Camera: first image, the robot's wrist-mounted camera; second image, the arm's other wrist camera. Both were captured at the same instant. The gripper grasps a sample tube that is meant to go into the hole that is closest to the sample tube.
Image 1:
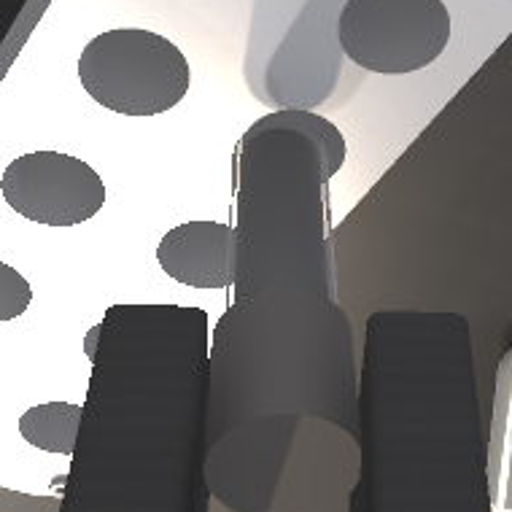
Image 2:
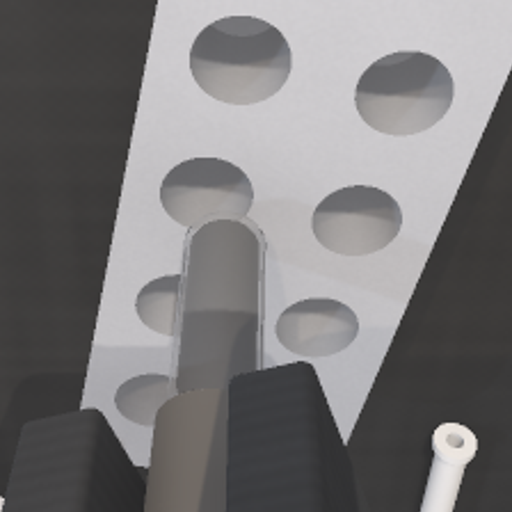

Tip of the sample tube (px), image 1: x=279, y=153
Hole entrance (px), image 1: x=293, y=150
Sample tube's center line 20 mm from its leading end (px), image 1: x=281, y=270
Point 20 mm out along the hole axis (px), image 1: x=287, y=271
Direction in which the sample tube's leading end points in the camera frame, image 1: [-0.09, -0.49, 0.87]
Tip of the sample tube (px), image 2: x=225, y=237
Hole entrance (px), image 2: x=206, y=195
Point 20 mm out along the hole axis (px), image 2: x=200, y=294
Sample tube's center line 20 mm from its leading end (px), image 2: x=218, y=355
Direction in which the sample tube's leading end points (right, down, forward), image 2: [-0.01, -0.63, 0.78]
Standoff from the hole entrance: 5.2 mm
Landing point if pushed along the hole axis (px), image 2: x=226, y=213
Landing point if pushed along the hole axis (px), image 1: x=281, y=125

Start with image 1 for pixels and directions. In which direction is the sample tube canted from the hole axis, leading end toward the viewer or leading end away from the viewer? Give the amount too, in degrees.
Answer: 5 deg away

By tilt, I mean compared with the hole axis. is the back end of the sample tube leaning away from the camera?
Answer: no

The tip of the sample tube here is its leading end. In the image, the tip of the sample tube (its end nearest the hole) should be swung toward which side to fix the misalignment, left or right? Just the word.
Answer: right

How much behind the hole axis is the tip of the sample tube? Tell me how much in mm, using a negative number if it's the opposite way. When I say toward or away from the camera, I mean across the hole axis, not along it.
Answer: -4.0

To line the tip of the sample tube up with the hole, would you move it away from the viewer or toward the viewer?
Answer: Away

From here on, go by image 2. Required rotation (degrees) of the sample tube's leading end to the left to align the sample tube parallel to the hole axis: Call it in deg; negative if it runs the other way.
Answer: +1

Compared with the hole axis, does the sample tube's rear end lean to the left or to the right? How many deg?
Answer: 1 deg left

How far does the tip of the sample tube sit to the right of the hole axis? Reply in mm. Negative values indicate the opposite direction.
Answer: +2.9
